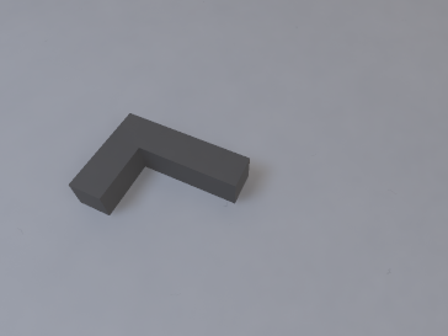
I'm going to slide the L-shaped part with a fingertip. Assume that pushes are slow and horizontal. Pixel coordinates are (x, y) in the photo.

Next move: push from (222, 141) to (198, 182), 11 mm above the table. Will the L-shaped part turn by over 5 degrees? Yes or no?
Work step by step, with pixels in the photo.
In the photo, it goes mostly down.
The center of mass is at (159, 162).
The push's line passes right of the center of mass.
Pushing down, right of the center of mass, turns it clockwise.
Answer: Yes
